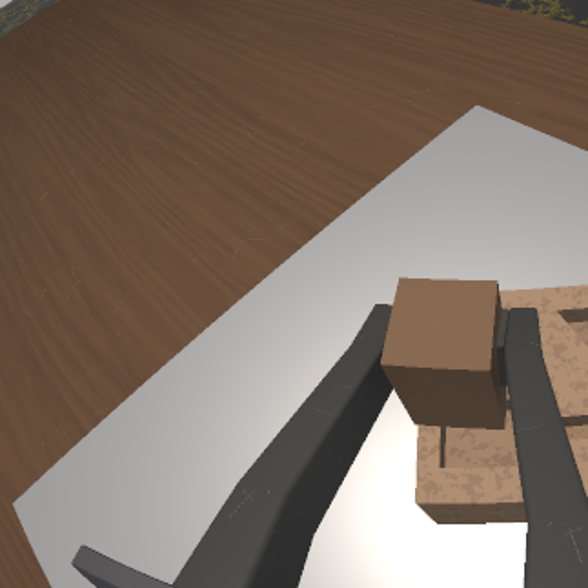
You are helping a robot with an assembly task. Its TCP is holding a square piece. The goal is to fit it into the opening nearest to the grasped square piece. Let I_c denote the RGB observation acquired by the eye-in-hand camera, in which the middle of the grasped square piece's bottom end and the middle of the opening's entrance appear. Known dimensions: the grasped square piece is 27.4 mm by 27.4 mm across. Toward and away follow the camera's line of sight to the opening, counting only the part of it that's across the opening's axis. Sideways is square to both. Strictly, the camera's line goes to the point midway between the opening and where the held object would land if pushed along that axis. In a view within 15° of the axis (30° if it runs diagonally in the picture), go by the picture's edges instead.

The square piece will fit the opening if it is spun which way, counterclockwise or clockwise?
counterclockwise
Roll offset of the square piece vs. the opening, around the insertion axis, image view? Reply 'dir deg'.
cw 5
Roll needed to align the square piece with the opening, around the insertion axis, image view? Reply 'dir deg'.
ccw 5
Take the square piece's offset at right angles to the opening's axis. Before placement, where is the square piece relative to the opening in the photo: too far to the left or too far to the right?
It's too far to the right.
